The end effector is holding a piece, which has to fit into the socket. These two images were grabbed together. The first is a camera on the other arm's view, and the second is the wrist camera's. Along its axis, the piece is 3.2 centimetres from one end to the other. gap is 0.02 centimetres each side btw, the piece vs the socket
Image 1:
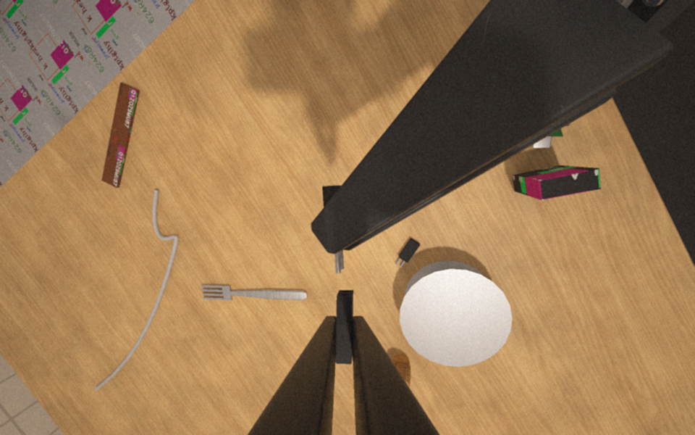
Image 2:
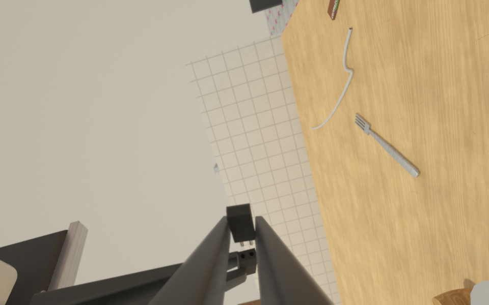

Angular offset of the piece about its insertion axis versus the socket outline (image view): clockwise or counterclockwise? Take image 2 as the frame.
clockwise
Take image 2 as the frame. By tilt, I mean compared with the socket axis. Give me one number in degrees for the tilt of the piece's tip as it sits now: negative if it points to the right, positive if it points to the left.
-8°
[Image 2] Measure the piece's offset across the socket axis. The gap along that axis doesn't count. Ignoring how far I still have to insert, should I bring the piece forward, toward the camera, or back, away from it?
I should bring it forward.
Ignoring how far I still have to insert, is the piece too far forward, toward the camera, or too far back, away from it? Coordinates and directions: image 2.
It's too far back.
